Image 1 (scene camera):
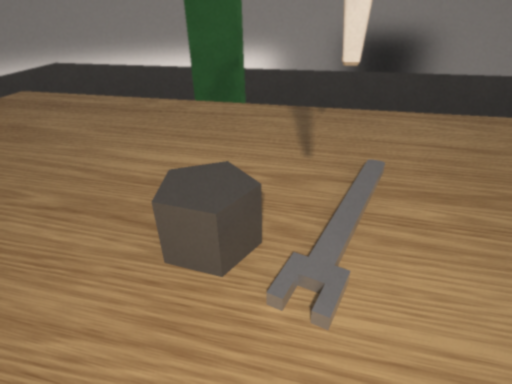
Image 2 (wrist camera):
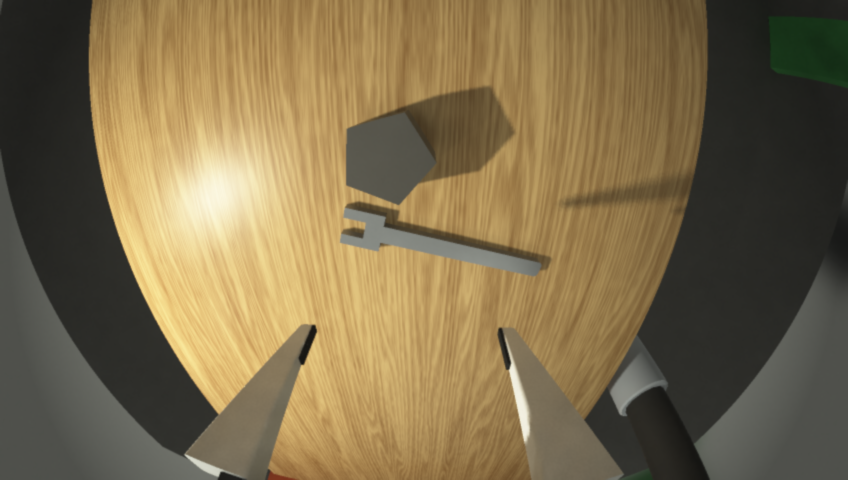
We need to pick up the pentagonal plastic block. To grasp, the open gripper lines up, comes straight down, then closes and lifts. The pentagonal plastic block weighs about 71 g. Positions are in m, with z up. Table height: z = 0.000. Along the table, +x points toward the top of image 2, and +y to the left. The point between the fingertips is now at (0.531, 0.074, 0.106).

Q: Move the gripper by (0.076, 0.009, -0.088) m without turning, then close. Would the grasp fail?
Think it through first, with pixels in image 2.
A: Open fingertips: (329, 141) and (466, 138)
Their height above the table: 0.018 m
Way in: clear.
The fingers overlap it by 0.021 m from their tips.
Width at the pads: 0.044 m
Once gripped, the pads press on it about 20° from head-on.
Weight: about 71 g
Center of mass: (389, 153), 0.009 m horizontally from the middle of where it's gripped
The pads can hold that.
Answer: No.

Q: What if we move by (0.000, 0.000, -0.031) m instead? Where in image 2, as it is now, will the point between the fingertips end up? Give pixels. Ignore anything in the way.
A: (408, 292)

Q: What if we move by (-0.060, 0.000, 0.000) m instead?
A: (409, 401)
